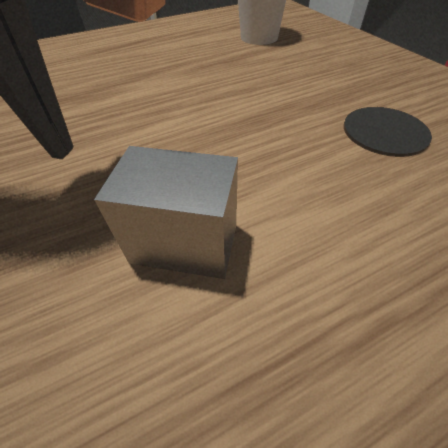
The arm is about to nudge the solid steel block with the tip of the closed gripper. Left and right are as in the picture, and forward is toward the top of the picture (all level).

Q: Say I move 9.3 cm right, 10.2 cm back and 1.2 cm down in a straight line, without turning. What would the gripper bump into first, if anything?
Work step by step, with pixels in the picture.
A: Path of the gripper's tip: (64, 153) to (159, 264)
Height above the table: 3.1 cm to 1.9 cm
After 9.2 cm, a finger hits the solid steel block at (120, 159).
Answer: The solid steel block
